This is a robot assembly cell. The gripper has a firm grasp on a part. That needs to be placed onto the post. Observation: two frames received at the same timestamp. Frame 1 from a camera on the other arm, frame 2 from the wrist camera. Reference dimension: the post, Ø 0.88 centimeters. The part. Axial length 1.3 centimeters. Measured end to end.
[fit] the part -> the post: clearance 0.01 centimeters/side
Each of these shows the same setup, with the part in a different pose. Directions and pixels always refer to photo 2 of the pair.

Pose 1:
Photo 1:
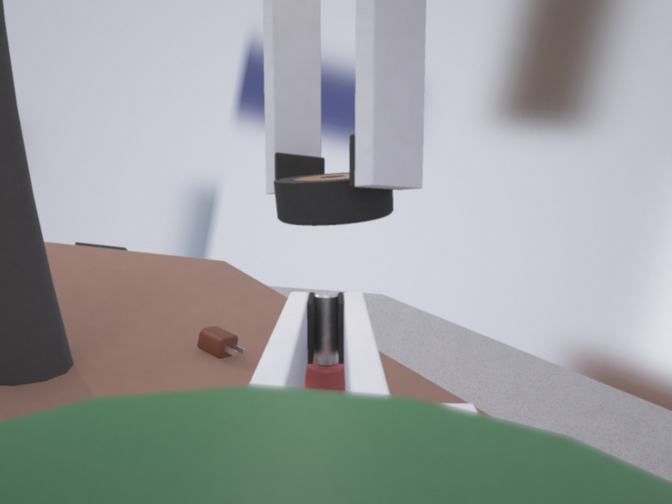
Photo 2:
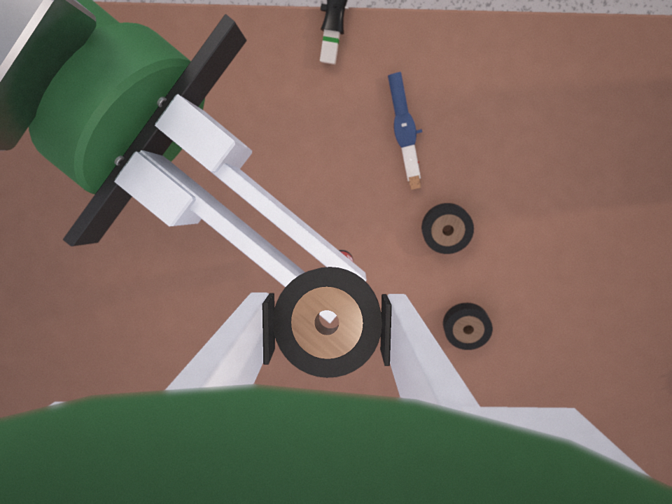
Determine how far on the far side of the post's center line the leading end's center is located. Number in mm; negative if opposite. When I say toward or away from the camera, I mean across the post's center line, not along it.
-0.2
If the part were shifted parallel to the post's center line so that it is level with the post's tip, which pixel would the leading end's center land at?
(331, 298)

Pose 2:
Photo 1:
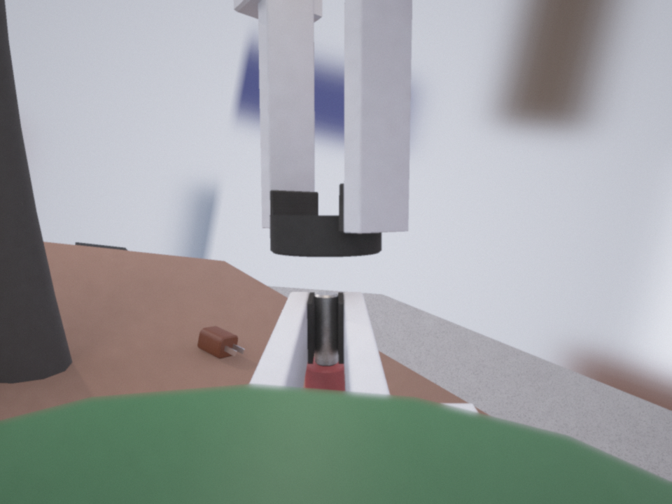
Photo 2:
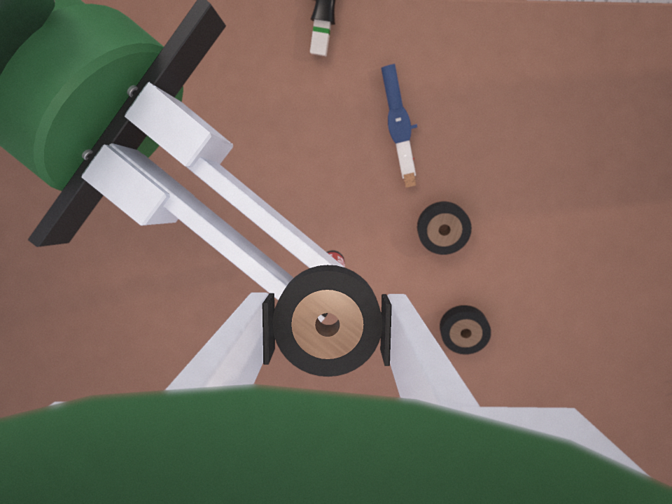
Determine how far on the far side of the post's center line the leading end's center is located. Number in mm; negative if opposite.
0.0
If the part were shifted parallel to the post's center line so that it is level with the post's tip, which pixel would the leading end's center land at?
(329, 303)
